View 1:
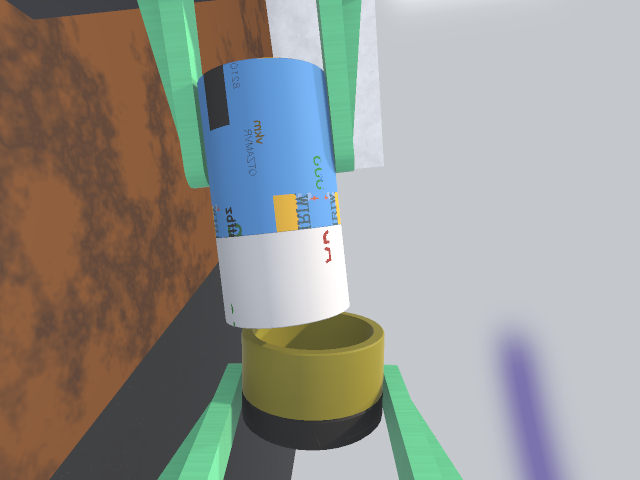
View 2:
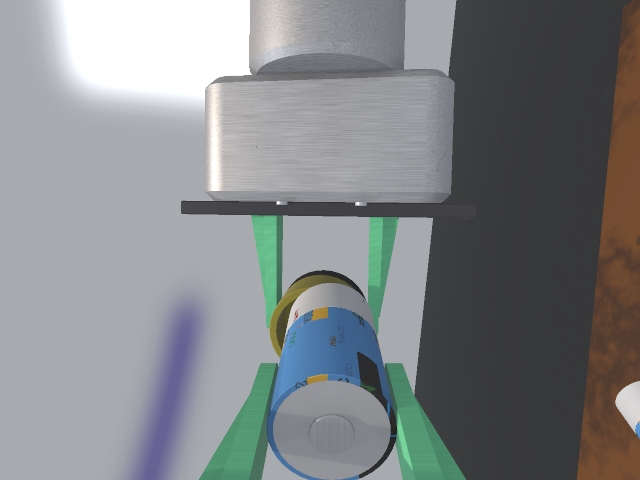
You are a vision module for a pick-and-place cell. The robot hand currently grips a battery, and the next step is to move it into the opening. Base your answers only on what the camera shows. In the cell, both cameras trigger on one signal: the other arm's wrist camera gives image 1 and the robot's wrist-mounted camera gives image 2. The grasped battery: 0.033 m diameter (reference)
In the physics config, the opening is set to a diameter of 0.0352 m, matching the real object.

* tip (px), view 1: [288, 312]
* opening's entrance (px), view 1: [313, 327]
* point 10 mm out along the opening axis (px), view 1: [313, 294]
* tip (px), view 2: [330, 321]
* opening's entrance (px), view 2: [317, 334]
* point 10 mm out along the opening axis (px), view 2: [313, 345]
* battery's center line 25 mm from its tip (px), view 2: [331, 355]
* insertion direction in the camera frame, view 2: [0.14, -0.21, 0.97]
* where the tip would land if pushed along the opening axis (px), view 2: [332, 314]
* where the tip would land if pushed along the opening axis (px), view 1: [288, 338]
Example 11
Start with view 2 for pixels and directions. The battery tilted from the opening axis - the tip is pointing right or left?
left
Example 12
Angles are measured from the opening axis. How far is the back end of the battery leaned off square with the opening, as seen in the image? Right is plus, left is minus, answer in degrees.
8°
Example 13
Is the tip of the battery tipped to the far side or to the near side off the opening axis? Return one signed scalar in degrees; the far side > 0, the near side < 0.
-1
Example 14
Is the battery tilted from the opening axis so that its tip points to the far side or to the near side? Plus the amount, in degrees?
1° to the near side
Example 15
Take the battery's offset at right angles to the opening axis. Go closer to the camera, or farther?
Farther.
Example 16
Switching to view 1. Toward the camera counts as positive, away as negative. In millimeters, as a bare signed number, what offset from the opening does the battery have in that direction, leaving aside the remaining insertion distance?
8.9
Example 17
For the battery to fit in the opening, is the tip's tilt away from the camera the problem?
No
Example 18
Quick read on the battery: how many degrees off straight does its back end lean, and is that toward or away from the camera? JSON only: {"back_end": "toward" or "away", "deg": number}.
{"back_end": "away", "deg": 3}
